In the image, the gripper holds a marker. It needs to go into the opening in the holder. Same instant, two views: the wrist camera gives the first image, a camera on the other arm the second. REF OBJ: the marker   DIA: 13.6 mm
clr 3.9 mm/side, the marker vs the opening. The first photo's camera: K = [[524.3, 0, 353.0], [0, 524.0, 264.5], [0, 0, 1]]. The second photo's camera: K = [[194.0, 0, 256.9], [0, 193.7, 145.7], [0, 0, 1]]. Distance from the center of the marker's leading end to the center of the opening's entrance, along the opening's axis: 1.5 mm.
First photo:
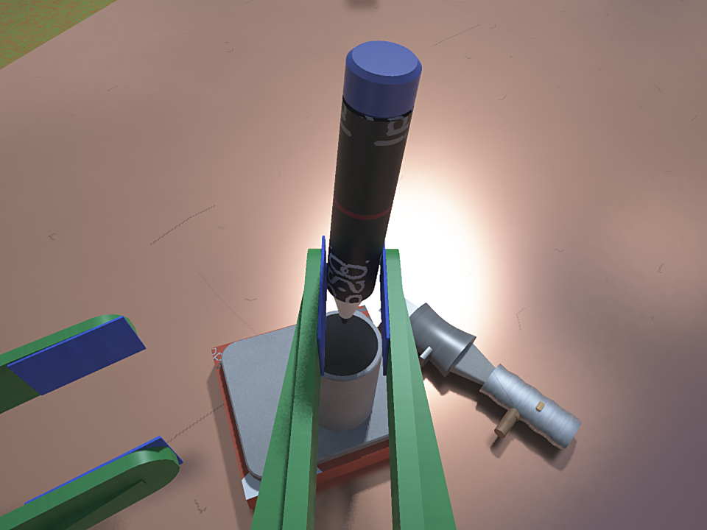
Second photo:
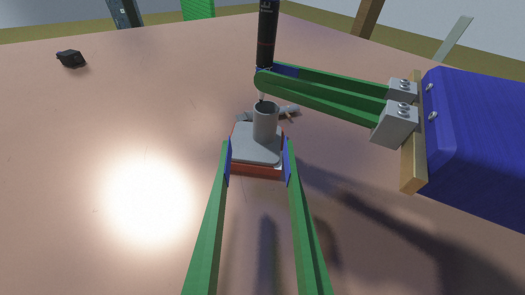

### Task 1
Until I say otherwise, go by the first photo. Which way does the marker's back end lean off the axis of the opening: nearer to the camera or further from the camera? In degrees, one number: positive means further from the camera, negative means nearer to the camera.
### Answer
0

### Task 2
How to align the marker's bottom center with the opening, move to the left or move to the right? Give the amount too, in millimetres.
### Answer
left, 0.3 mm

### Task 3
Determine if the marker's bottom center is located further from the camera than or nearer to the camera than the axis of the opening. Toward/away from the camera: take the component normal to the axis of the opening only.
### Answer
further

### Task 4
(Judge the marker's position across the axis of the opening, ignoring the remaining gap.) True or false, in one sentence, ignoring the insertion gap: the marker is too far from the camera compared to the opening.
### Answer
True, it is too far from the camera.

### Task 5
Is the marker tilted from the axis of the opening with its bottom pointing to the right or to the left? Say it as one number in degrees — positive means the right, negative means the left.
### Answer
-3

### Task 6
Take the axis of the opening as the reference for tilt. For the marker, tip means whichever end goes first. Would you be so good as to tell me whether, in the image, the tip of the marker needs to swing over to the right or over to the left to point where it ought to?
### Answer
It needs to swing 3° over to the right.
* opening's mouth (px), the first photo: (342, 343)
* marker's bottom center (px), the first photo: (344, 321)
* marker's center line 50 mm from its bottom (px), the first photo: (362, 202)
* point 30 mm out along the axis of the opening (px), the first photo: (345, 281)
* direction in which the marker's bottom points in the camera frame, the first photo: [-0.10, 0.63, 0.77]
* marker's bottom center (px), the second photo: (260, 103)
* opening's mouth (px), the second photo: (266, 107)
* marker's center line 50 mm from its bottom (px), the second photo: (265, 44)
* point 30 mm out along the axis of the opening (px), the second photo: (269, 75)
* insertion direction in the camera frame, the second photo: [-0.04, 0.70, 0.71]
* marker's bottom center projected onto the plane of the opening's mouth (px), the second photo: (260, 104)
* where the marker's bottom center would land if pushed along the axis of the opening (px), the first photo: (344, 324)

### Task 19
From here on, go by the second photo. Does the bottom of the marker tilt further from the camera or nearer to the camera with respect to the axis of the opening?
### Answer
nearer

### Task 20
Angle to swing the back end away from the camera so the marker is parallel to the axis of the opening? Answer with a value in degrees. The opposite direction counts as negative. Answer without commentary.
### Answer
-3
